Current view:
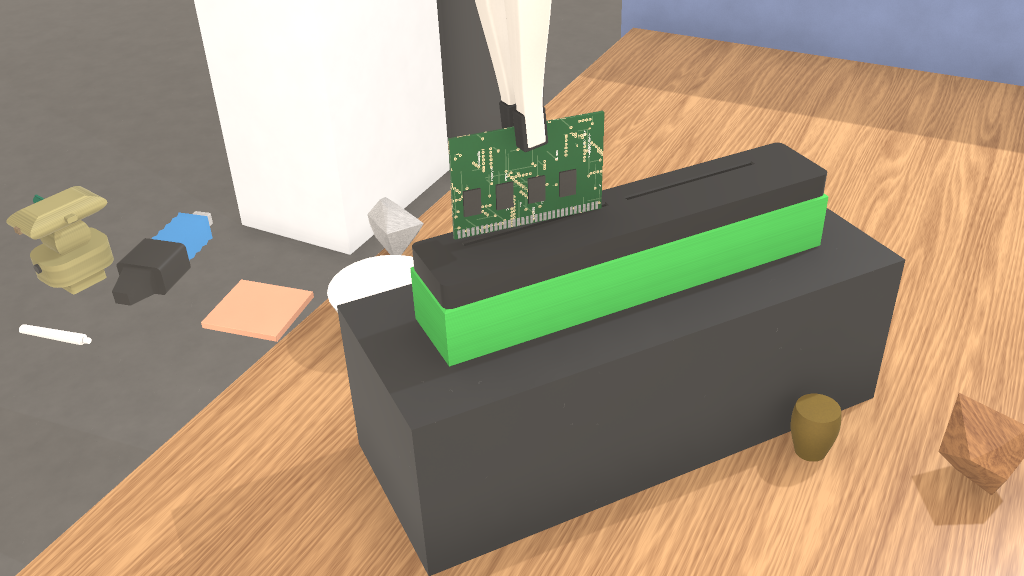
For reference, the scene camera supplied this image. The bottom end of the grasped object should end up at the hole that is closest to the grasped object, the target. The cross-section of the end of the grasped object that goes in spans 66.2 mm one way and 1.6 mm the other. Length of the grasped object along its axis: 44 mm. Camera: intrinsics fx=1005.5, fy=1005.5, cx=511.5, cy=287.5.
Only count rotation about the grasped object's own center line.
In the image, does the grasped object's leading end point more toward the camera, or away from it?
away

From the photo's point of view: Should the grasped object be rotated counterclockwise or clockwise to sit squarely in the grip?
counterclockwise

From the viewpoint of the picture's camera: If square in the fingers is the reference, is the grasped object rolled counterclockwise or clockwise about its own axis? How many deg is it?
clockwise, 9°

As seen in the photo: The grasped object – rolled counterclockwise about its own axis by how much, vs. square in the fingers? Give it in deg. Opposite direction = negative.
-9

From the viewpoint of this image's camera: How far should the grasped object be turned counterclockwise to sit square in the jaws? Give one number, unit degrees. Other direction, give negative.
+9
